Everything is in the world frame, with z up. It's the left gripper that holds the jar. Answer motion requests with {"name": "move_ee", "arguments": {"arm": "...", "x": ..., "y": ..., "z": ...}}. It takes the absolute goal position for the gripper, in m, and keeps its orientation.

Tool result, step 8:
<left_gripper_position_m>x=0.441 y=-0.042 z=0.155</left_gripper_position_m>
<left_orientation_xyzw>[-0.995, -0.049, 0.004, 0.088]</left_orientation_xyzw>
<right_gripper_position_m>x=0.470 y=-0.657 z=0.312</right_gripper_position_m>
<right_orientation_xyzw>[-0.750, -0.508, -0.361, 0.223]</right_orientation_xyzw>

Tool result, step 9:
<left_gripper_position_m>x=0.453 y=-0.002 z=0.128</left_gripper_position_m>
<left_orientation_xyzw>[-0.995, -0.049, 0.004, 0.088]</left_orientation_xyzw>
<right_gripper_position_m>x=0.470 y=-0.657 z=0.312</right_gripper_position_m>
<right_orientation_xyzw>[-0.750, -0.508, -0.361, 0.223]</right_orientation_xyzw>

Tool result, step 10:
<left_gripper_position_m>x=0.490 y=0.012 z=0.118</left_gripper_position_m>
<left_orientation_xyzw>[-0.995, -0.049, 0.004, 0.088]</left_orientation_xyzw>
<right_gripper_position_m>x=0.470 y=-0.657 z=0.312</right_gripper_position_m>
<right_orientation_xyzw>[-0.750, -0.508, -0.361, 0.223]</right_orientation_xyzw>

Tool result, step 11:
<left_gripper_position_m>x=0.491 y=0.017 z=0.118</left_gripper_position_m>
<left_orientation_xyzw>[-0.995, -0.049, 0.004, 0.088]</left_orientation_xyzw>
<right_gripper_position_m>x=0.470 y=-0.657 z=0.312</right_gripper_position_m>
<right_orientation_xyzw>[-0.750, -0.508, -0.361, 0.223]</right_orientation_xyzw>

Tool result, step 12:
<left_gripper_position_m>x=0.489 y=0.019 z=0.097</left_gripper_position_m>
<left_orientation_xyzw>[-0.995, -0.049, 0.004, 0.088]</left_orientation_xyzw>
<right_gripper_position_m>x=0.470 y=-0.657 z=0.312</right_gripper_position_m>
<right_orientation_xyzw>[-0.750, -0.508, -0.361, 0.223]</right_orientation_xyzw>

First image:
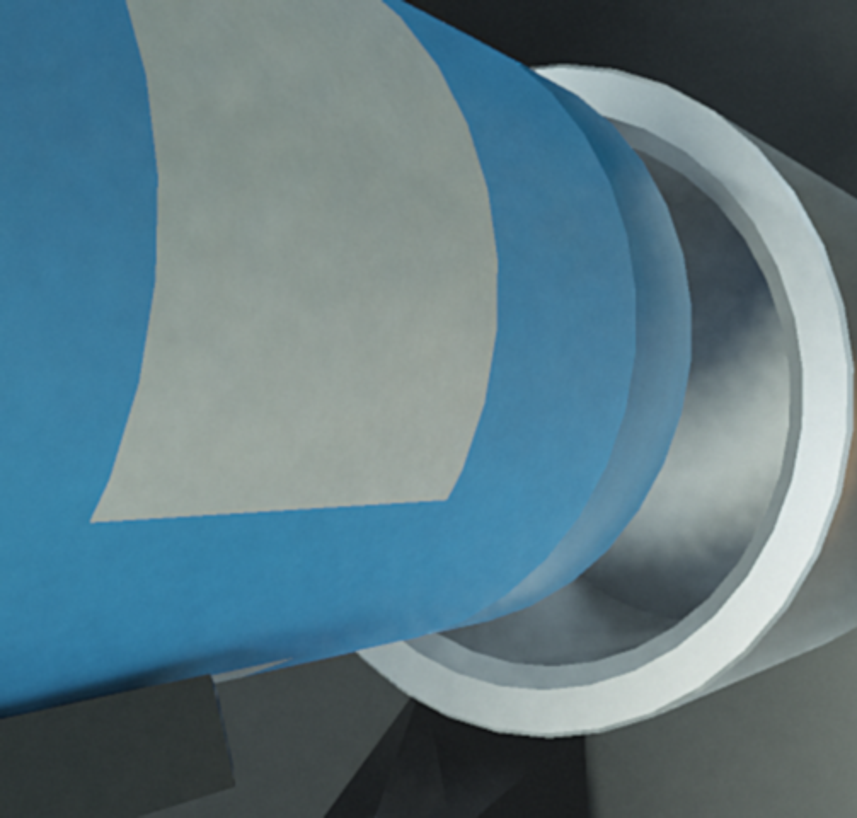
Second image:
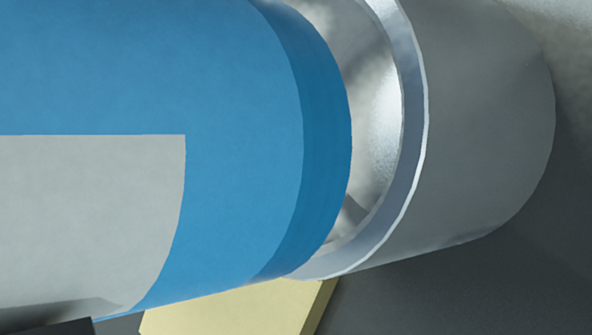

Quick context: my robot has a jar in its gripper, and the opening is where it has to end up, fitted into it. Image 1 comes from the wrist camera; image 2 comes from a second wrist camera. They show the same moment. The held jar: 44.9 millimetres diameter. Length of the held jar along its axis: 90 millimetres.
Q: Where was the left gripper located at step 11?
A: x=0.491 y=0.017 z=0.118
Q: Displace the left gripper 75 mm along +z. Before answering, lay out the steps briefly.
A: Now at x=0.489 y=0.019 z=0.097
Move by x=0.000 y=0.000 z=0.075
x: 0.489 + 0.000 = 0.489
y: 0.019 + 0.000 = 0.019
z: 0.097 + 0.075 = 0.172
Answer: {"name": "move_ee", "arguments": {"arm": "left", "x": 0.489, "y": 0.019, "z": 0.172}}
